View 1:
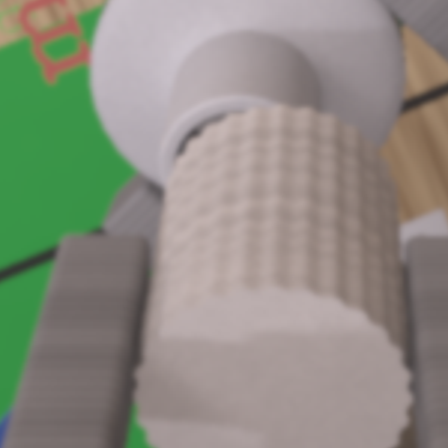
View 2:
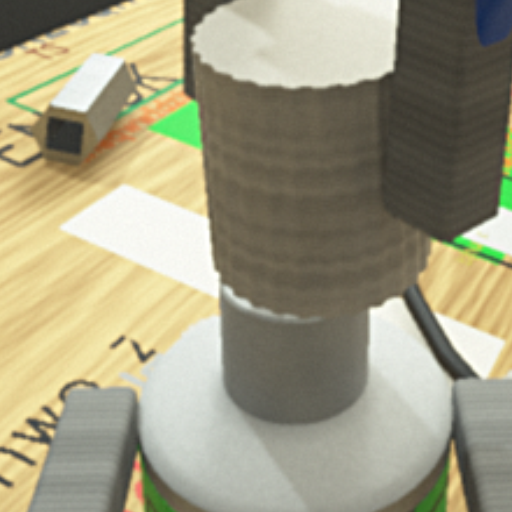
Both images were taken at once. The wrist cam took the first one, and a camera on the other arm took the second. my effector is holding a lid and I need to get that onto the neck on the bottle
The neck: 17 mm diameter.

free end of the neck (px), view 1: (240, 168)
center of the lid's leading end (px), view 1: (282, 203)
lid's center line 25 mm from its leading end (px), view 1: (273, 396)
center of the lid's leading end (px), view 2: (321, 246)
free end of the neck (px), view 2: (294, 271)
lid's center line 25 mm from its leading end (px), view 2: (312, 32)
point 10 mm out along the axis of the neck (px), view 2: (294, 194)
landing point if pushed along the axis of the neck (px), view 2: (321, 290)
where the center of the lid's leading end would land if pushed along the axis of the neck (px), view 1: (283, 169)
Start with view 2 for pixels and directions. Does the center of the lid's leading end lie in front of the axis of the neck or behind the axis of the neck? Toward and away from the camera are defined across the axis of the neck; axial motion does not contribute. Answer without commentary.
in front
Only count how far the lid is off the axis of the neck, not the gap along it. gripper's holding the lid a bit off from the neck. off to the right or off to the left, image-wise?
to the right
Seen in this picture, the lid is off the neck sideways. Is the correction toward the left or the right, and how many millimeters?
Toward the left, 2.9 mm
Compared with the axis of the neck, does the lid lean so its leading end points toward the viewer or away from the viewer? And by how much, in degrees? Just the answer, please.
away, 1.4°
